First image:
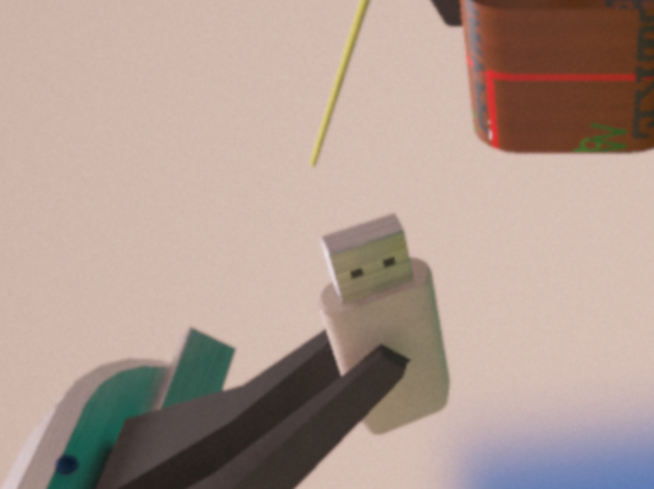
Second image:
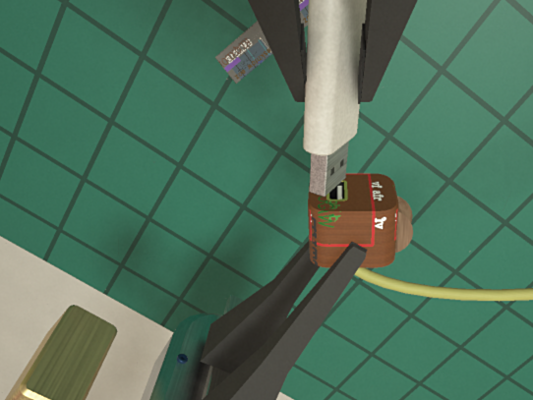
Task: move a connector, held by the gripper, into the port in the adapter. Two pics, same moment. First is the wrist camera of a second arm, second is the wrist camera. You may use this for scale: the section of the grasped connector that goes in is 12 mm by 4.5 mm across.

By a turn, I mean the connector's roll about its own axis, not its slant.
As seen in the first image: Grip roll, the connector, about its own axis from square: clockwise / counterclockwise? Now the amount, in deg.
27° counterclockwise

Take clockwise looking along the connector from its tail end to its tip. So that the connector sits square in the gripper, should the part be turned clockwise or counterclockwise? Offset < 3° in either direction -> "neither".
counterclockwise
